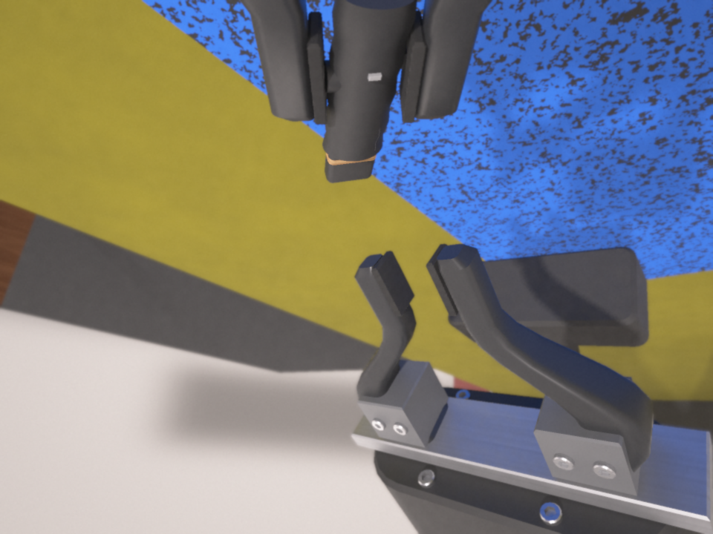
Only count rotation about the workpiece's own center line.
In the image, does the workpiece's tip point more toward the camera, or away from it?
Away
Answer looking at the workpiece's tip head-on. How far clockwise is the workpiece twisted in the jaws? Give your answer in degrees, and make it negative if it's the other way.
12
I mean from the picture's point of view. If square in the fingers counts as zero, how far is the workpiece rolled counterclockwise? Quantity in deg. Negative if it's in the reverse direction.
12
